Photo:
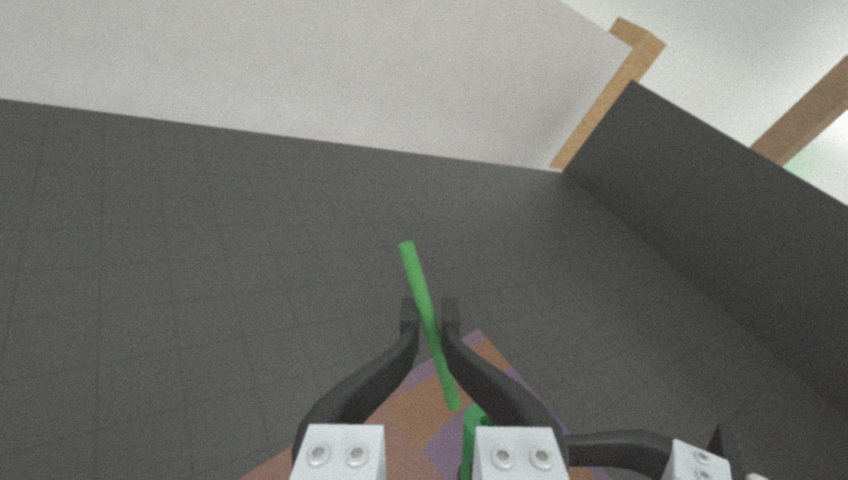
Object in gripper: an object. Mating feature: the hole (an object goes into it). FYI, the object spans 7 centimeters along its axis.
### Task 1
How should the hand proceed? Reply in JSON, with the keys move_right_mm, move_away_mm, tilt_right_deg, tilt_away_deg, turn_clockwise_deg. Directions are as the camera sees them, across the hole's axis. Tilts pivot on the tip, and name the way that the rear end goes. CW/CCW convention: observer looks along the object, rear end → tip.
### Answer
{"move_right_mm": 13.3, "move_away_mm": -3.7, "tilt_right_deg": 17, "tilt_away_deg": -6, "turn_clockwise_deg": 0}
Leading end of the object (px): (454, 406)
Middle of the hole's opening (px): (487, 420)
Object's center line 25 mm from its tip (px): (438, 352)
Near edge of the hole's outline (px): (487, 426)
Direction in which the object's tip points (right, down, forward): [0.27, 0.93, 0.23]
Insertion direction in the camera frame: [0.00, 0.92, 0.38]
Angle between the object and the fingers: 98 deg
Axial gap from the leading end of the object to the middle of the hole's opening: 1.0 mm
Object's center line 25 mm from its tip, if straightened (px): (456, 356)
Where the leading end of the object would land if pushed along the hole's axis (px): (454, 407)
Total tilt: 18 deg
